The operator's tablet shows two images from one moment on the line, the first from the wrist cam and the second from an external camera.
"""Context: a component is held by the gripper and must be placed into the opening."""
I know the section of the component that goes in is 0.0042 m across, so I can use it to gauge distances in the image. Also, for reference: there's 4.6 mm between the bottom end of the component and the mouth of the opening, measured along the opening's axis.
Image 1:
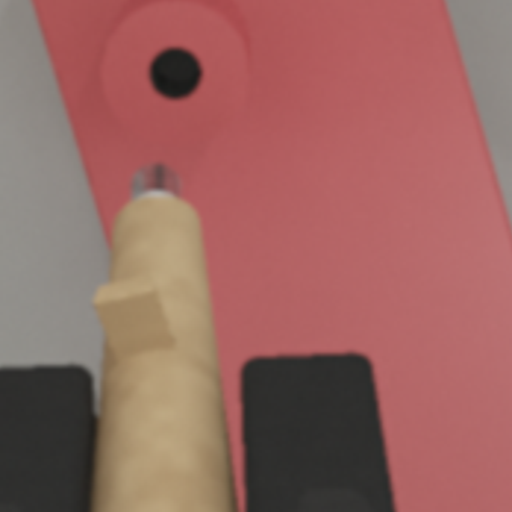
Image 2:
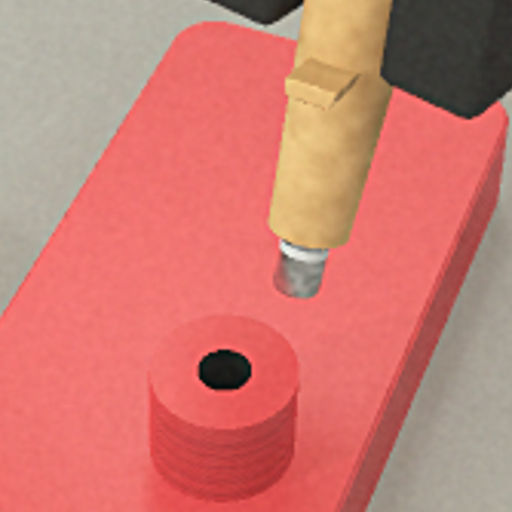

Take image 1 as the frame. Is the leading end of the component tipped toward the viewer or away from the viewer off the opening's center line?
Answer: Toward

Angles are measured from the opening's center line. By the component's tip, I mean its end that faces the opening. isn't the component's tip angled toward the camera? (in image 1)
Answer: yes

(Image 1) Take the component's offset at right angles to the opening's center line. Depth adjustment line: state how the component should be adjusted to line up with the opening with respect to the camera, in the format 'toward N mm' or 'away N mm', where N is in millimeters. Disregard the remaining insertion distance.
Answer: toward 7.9 mm

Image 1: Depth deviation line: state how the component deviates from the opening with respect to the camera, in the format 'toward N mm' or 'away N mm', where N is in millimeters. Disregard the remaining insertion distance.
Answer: away 7.9 mm

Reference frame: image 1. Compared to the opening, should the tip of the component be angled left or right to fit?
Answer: Right.

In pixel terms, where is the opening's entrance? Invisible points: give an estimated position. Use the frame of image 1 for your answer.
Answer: x=175, y=73

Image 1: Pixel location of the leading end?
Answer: x=155, y=180

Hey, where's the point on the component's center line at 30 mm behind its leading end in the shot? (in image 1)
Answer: x=164, y=488

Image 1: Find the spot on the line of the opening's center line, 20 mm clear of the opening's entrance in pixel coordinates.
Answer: x=162, y=150

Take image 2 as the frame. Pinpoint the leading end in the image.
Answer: x=295, y=288

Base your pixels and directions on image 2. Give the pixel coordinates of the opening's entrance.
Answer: x=224, y=370

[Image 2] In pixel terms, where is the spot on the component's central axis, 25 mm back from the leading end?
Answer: x=356, y=19

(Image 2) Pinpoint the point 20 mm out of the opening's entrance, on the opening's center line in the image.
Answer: x=230, y=204

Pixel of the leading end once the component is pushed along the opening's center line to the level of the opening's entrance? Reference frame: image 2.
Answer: x=293, y=324

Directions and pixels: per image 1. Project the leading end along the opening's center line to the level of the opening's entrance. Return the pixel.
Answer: x=158, y=161

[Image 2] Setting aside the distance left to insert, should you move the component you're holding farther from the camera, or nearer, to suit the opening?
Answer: Nearer

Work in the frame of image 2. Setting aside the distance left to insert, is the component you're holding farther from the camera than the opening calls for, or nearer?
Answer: Farther
